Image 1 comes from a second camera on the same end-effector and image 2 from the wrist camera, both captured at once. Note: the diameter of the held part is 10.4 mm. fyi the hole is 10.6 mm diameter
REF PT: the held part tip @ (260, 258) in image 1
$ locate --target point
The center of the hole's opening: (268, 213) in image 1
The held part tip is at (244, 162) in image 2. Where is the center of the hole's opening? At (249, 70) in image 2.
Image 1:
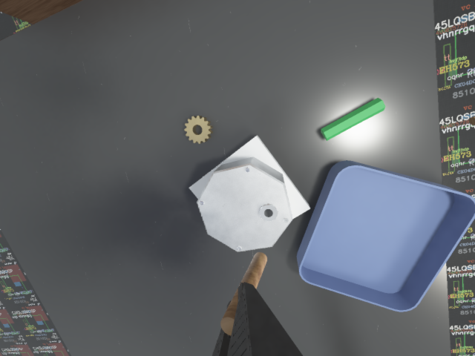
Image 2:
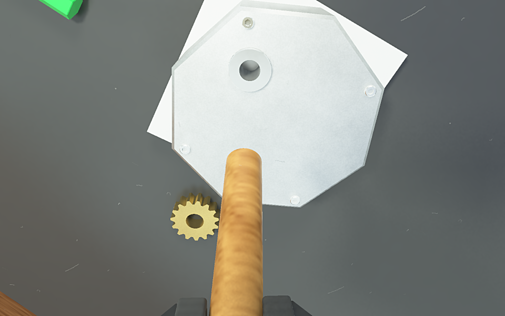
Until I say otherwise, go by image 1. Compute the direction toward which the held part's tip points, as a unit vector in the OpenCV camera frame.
[0.33, -0.17, 0.93]
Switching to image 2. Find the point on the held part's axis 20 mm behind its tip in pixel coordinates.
(241, 212)
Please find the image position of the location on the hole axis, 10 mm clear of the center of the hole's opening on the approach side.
(249, 75)
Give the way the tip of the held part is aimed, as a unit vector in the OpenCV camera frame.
[0.01, -0.62, 0.79]
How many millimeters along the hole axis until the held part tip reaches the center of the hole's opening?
90.1 mm
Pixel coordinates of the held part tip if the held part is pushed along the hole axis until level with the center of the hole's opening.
(248, 80)
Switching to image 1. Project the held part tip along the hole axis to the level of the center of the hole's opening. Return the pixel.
(264, 211)
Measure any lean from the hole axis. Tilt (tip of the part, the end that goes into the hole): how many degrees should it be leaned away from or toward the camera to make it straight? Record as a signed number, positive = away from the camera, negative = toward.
-5°
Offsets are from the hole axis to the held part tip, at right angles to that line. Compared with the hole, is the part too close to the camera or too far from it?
Too close
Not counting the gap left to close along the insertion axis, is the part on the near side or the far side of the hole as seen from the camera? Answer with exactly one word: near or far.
near
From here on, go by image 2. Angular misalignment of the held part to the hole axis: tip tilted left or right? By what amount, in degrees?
0 deg
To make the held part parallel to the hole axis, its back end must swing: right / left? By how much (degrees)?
0 deg
